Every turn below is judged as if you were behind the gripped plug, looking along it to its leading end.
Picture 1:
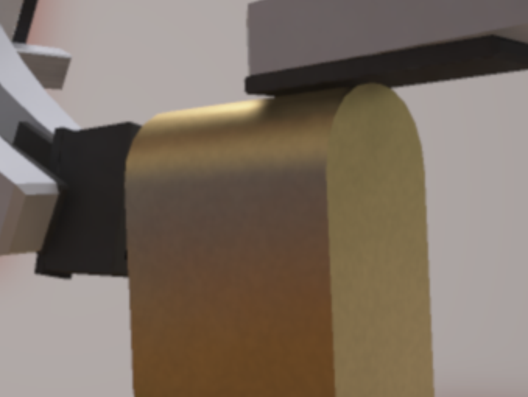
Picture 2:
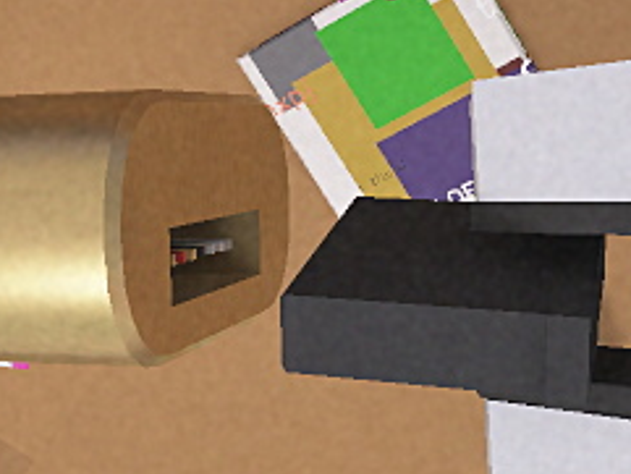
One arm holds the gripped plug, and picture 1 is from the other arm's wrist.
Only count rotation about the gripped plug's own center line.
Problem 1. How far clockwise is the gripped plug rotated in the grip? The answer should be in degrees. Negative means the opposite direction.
-13

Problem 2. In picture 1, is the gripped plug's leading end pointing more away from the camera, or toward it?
toward
